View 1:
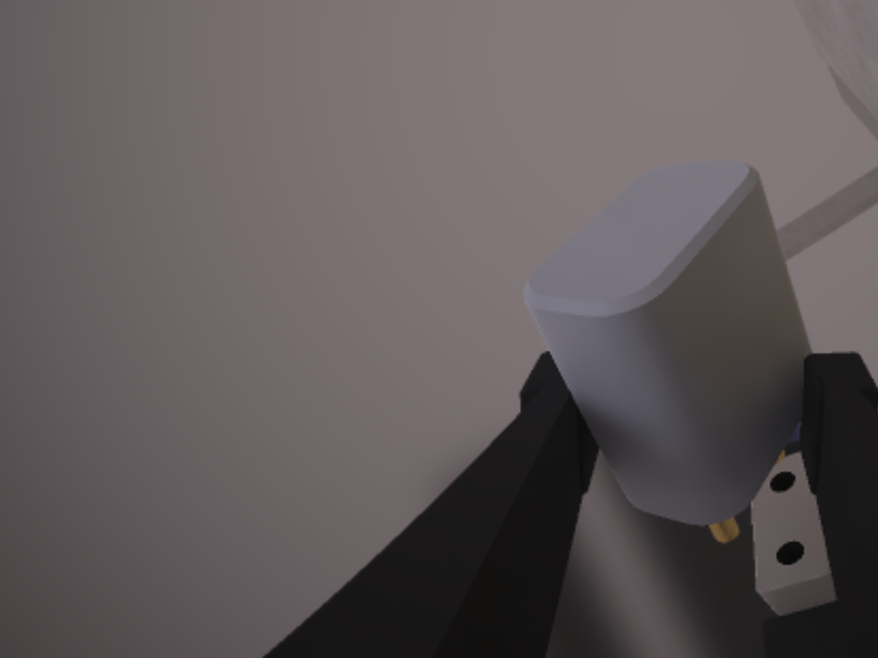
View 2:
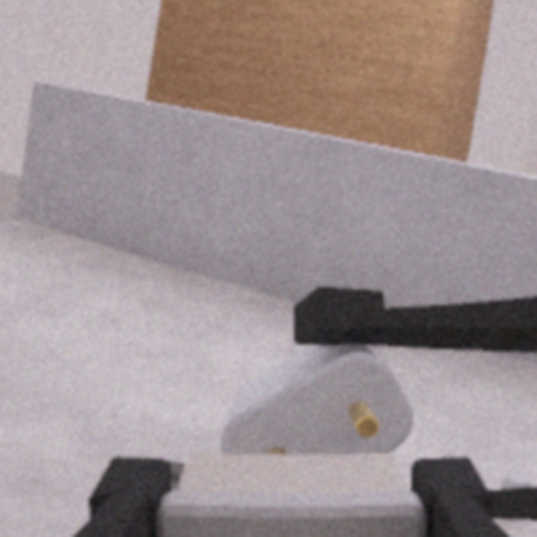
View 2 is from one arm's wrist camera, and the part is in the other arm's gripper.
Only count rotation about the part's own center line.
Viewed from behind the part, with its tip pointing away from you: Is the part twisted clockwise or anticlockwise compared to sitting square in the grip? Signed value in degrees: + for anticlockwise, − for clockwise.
-30
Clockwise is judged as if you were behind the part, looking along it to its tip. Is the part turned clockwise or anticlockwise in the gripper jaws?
clockwise
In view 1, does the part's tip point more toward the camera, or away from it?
away
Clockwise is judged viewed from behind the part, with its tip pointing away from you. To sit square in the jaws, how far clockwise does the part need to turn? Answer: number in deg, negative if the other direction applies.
-30
